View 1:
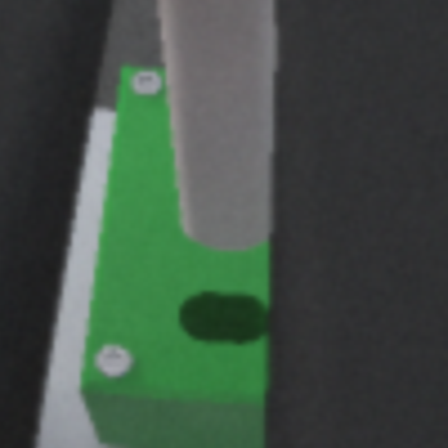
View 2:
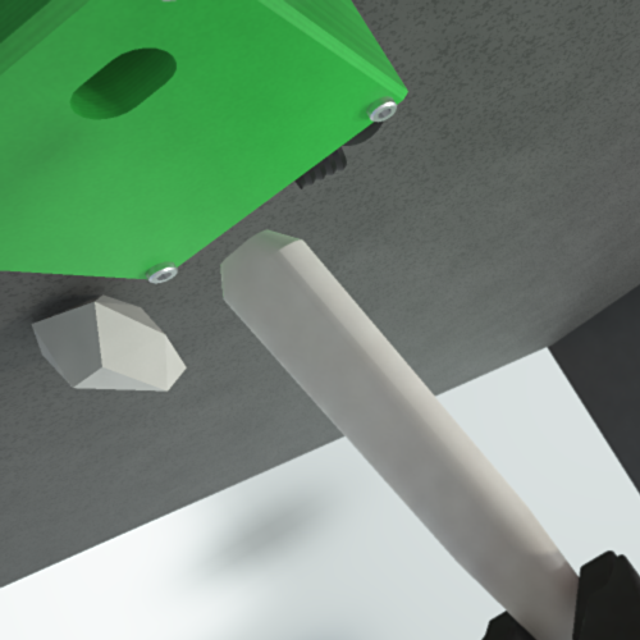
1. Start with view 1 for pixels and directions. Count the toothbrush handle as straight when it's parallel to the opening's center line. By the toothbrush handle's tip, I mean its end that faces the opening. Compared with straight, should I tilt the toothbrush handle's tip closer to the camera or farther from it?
Farther from the camera.
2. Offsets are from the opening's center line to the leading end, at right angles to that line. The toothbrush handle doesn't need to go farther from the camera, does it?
No, it doesn't.
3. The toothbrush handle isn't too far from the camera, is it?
Yes, it is.
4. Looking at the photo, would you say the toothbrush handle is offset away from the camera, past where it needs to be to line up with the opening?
Yes
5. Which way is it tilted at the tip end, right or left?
right
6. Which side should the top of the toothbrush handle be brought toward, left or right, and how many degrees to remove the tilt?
Right, 4°
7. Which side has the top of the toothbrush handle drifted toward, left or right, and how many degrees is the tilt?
Left, 4°
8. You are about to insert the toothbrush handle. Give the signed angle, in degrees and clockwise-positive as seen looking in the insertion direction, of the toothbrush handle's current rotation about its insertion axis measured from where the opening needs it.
-2°
